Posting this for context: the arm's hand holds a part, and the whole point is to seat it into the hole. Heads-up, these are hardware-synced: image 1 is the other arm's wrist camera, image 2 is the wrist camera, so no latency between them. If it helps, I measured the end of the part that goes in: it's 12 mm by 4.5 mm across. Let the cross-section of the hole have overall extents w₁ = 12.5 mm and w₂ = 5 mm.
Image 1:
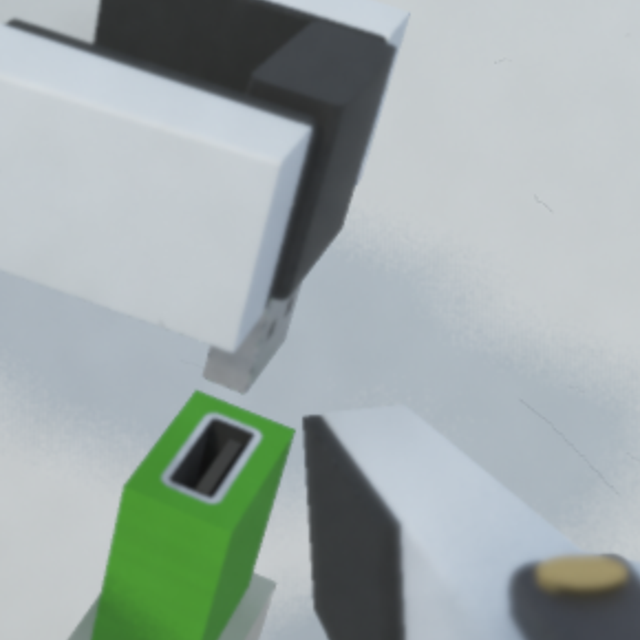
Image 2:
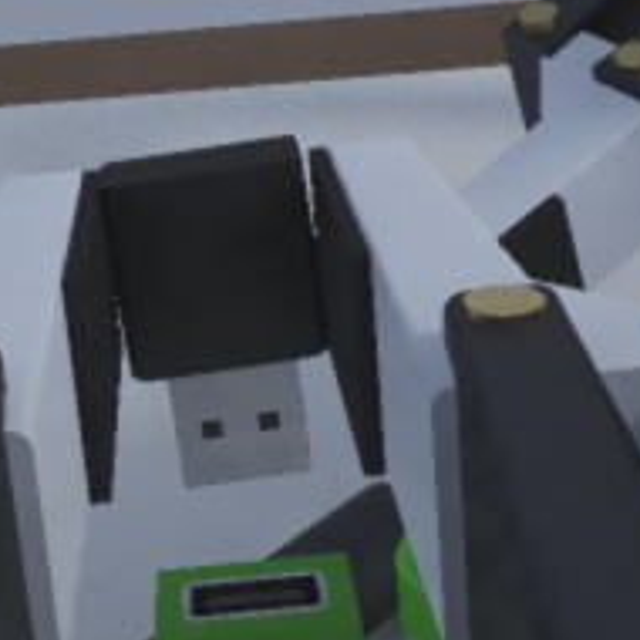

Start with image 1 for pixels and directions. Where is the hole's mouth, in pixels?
(212, 456)
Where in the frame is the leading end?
(244, 359)
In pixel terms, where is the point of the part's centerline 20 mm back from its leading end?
(296, 173)
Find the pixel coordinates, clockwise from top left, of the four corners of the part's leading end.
(243, 324), (285, 340), (245, 396), (200, 378)
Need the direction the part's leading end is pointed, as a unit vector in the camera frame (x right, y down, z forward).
[-0.16, 0.81, 0.56]
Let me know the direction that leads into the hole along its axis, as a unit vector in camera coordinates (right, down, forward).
[-0.13, 0.79, 0.60]
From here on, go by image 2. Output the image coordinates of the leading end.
(248, 468)
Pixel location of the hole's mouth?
(254, 595)
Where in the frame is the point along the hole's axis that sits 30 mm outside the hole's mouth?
(225, 306)
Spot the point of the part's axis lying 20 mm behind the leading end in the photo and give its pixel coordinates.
(216, 271)
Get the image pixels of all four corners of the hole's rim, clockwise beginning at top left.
(189, 586), (316, 574), (321, 605), (190, 618)
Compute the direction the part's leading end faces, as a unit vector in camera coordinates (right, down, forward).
[0.15, 0.96, 0.25]
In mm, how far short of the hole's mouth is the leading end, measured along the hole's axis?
13.2 mm
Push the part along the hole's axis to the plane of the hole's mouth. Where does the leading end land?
(260, 590)
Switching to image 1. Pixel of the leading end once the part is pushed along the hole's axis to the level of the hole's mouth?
(217, 462)
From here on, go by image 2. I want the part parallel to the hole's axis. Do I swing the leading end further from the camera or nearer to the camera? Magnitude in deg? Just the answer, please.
0°
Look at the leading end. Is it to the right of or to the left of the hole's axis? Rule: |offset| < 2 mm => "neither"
neither
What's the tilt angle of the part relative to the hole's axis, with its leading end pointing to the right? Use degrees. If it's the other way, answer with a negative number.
3
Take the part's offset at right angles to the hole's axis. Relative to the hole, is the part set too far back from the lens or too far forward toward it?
Too far back from the lens, 0.8 mm.
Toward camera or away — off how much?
0.8 mm away from the camera.
